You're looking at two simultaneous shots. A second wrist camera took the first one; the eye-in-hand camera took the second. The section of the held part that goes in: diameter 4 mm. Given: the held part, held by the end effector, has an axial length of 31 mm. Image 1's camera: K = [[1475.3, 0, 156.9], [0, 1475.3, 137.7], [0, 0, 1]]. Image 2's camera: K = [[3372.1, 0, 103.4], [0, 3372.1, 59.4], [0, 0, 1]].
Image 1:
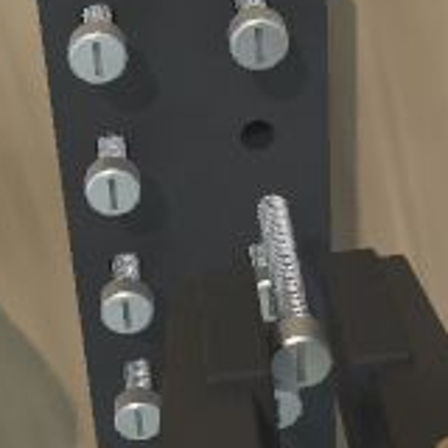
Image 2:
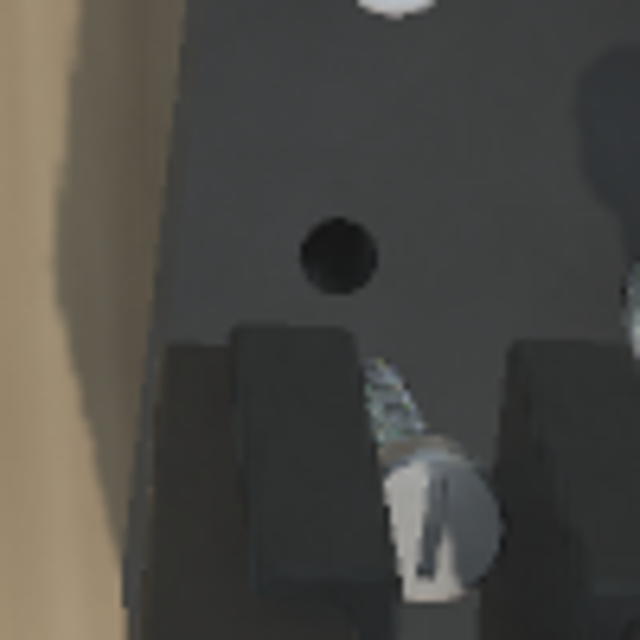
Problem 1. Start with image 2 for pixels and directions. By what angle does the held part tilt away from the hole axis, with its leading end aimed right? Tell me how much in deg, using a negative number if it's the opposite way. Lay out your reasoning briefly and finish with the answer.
Leading end at x=370, y=391
30 mm back along its center line: x=429, y=523
If it were straight, that would be at x=430, y=533
The difference has a component of 1.1 px left
At about 20.27 px/mm, that's 1.1 / 20.27 = 0.1 mm
Its tail end leans asin(0.1 / 30) = 0° that way
=> 0

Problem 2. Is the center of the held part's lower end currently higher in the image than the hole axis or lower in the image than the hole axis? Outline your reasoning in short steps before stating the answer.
Leading end at x=370, y=391, hole at x=338, y=257
Gap along the axis ≈ 23.1 mm
Pushed straight in, it lands at x=334, y=308
Its miss has a component of 51.2 px toward the bottom of the picture
Scale that way ≈ 15.15 px/mm
Offset = 51.2 / 15.15 = 3.4 mm
=> lower

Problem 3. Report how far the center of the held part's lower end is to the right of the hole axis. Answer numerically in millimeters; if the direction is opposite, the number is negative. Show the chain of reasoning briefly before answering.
Leading end at x=370, y=391, hole at x=338, y=257
Gap along the axis ≈ 23.1 mm
Pushed straight in, it lands at x=334, y=308
Its miss has a component of 2.9 px left
Scale that way ≈ 15.41 px/mm
Offset = 2.9 / 15.41 = 0.2 mm
=> -0.2
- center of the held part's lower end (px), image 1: x=272, y=206
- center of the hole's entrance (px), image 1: x=257, y=135
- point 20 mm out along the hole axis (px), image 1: x=271, y=213
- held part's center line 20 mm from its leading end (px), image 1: x=290, y=303
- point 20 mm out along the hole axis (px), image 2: x=368, y=322
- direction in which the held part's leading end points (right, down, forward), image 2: [-0.02, -0.12, 0.99]
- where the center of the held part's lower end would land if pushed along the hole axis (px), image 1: x=255, y=115
